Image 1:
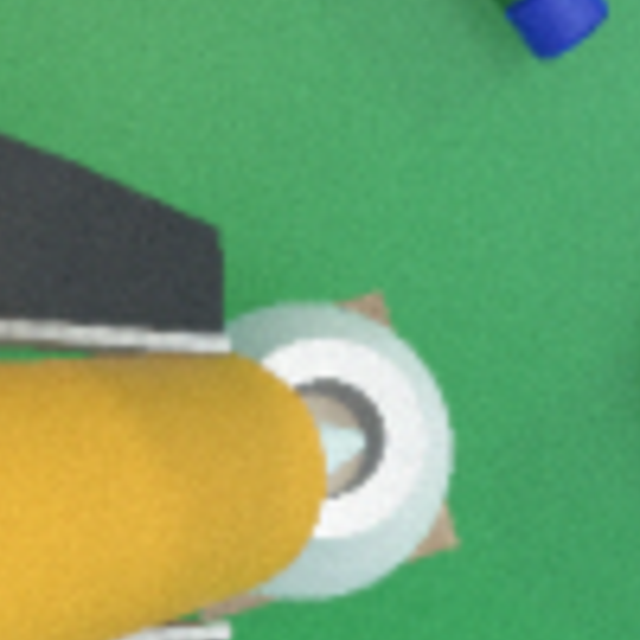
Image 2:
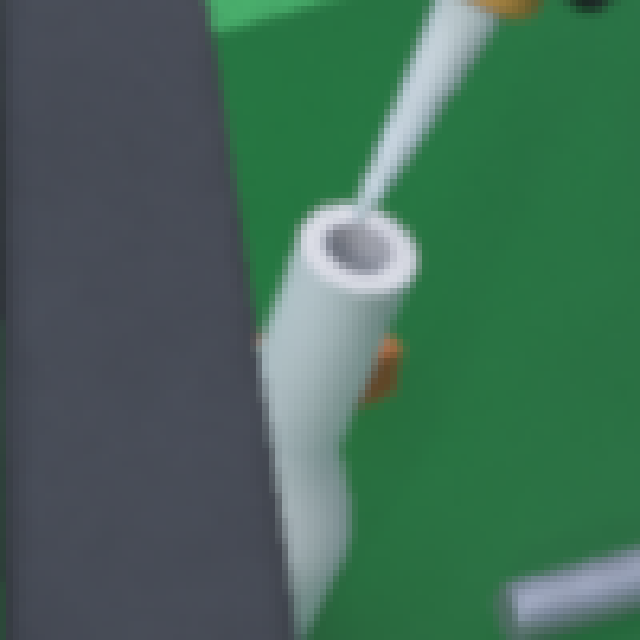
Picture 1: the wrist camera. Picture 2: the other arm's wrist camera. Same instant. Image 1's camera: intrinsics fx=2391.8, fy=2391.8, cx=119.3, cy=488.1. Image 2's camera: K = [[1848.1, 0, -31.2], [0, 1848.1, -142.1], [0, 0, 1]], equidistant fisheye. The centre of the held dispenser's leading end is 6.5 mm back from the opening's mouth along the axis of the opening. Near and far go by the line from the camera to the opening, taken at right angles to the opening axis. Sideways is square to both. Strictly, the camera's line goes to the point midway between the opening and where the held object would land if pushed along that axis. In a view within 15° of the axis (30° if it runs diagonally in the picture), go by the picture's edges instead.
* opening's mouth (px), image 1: [325, 438]
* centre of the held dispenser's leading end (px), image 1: [353, 441]
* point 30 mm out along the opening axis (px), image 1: [340, 429]
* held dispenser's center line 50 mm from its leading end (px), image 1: [149, 486]
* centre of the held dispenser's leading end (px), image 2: [357, 218]
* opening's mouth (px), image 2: [358, 248]
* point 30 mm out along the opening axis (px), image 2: [417, 91]
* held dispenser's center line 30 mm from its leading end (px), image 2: [453, 37]
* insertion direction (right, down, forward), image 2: [-0.12, 0.82, 0.56]
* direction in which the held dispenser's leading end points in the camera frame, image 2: [-0.34, 0.87, 0.35]
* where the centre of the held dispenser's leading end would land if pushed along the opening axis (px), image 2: [345, 250]
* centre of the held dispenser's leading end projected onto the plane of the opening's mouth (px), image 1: [349, 443]

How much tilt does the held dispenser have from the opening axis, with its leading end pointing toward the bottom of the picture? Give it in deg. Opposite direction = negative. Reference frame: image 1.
-4

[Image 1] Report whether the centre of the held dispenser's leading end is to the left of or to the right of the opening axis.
right

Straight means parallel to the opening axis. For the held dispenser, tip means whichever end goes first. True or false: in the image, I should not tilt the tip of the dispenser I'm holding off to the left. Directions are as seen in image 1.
False

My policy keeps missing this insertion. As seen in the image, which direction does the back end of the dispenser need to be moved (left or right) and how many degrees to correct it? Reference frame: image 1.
Right, 17 degrees

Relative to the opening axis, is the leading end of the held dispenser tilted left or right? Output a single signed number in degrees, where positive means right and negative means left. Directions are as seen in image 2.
-7

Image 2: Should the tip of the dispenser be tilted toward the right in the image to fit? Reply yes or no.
yes
